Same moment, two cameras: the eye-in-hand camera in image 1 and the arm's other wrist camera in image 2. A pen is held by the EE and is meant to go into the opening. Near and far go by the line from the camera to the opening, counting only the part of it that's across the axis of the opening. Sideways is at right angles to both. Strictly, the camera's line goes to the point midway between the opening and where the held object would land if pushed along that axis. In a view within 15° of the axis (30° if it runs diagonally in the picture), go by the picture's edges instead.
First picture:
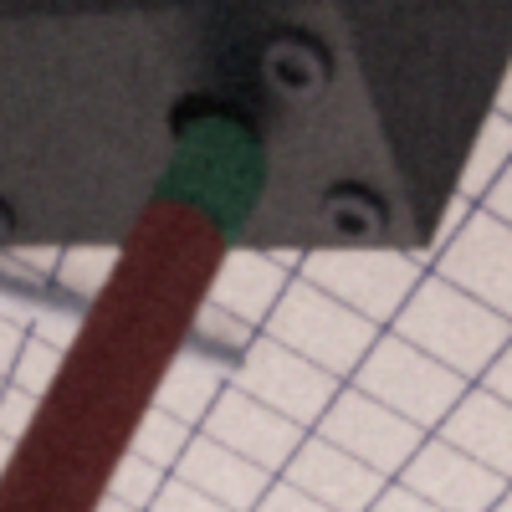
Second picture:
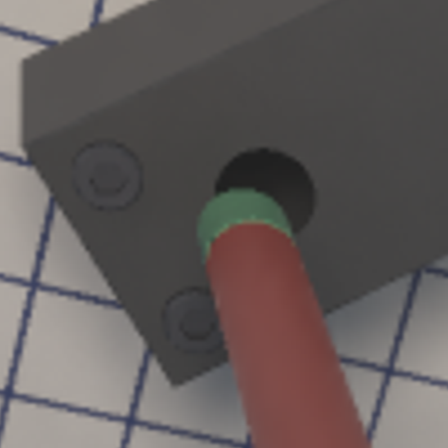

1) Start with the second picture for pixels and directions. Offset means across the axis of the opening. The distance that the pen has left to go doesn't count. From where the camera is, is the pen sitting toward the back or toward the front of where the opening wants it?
back
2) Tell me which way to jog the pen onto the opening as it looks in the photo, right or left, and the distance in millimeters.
Right, 3 millimeters
